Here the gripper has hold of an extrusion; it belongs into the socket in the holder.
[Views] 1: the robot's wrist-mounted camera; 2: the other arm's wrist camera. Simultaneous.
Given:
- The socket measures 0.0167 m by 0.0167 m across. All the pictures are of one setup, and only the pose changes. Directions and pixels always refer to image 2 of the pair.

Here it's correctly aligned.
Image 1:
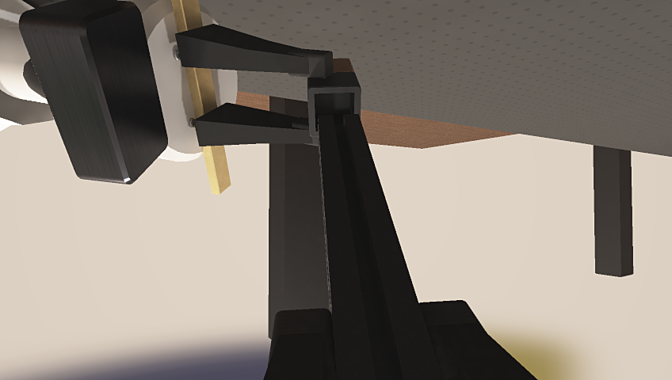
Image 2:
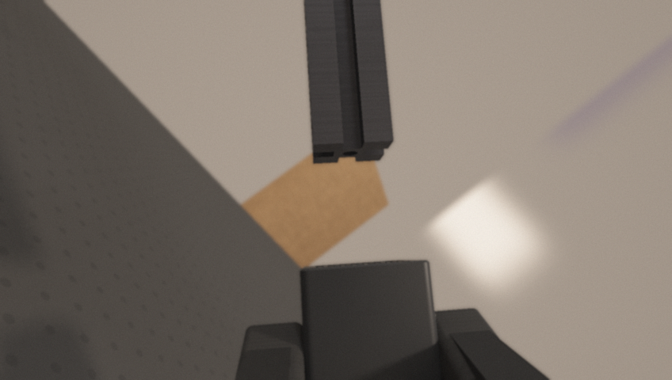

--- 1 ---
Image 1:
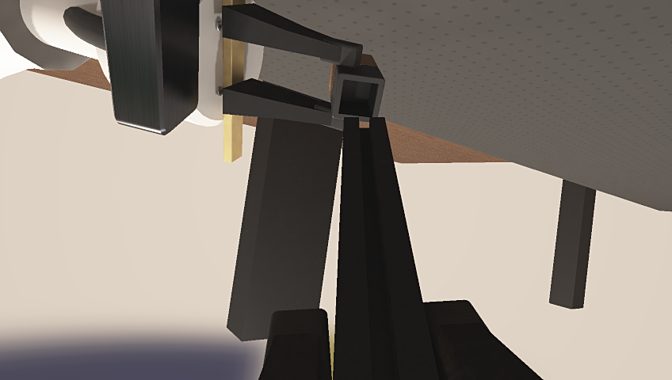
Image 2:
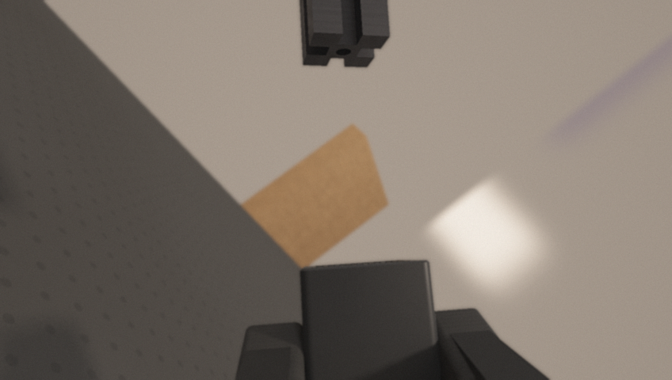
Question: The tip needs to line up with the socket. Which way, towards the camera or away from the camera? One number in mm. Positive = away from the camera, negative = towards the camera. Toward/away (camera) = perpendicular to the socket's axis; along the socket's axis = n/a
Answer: 2.1
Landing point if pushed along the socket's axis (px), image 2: [359, 263]
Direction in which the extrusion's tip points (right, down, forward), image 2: [0.06, 0.99, -0.09]

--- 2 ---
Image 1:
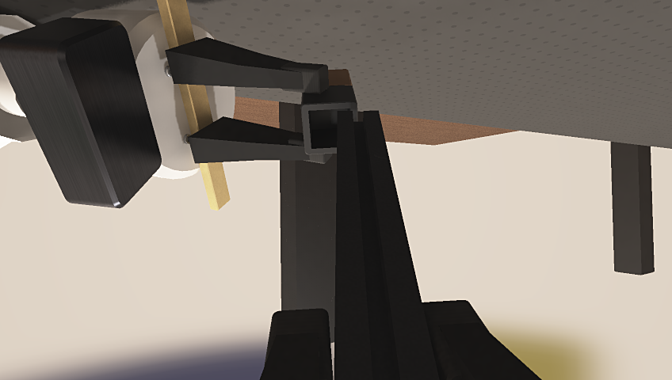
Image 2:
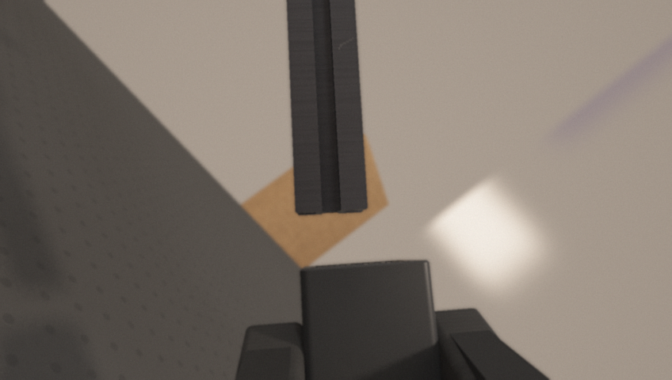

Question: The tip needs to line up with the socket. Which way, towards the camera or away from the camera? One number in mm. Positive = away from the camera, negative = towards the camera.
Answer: -9.6
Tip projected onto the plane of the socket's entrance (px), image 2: [334, 264]
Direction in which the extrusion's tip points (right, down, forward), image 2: [0.05, 0.99, -0.12]

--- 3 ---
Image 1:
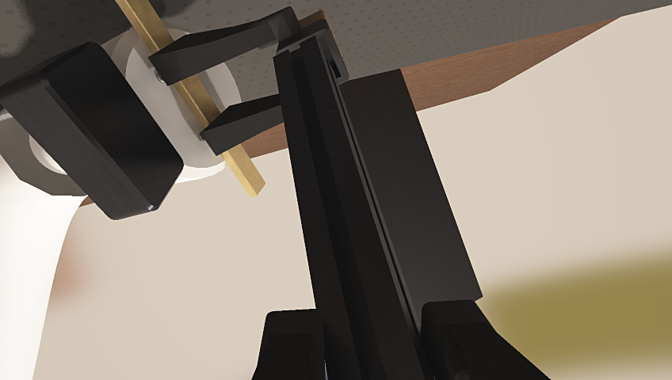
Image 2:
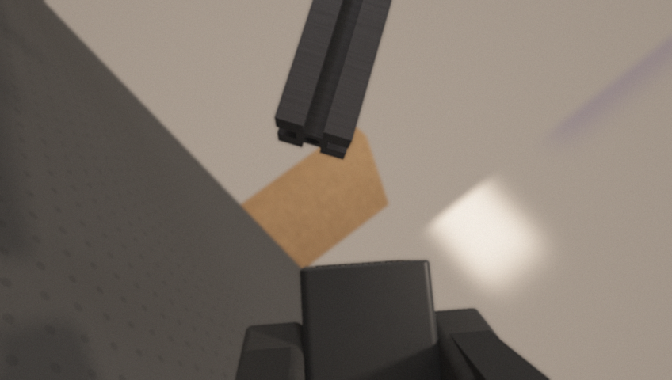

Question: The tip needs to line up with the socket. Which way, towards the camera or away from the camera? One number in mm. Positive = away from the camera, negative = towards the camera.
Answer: 0.6
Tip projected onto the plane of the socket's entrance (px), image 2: [319, 266]
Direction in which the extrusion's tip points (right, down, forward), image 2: [-0.27, 0.95, -0.18]

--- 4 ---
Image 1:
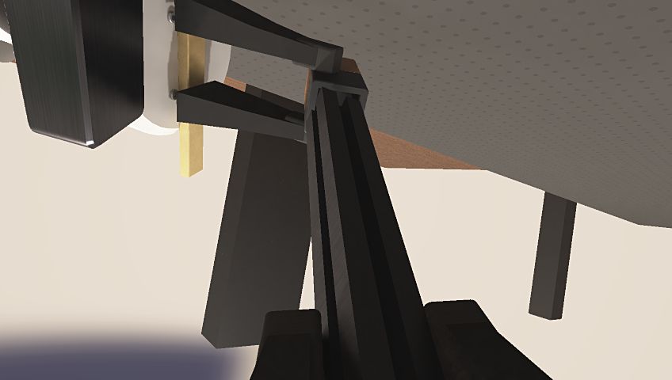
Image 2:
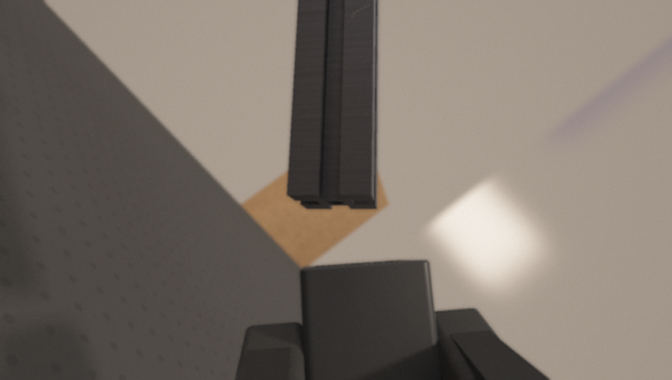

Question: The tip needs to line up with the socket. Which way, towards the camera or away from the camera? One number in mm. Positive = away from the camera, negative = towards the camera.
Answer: 3.1
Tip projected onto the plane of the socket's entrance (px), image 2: [339, 264]
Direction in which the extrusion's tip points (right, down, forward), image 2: [-0.03, 0.98, -0.21]

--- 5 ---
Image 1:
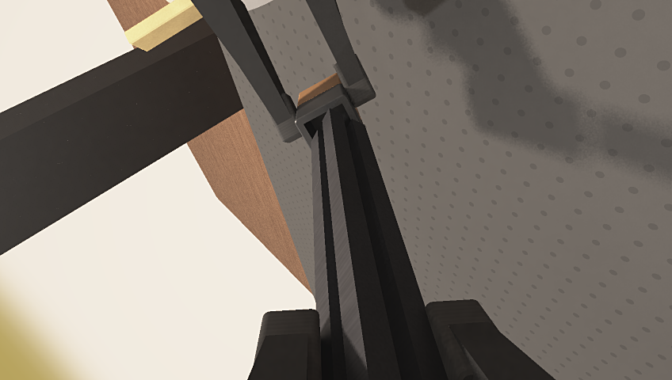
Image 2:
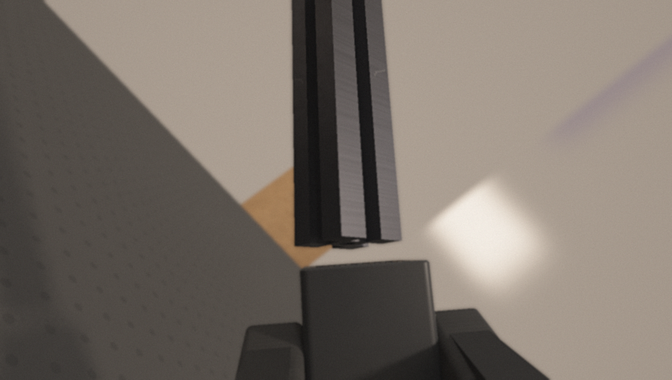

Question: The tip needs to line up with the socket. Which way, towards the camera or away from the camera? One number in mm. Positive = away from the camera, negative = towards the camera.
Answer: 0.2
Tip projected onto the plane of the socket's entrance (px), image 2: [348, 263]
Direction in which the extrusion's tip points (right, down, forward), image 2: [0.04, 0.96, -0.26]
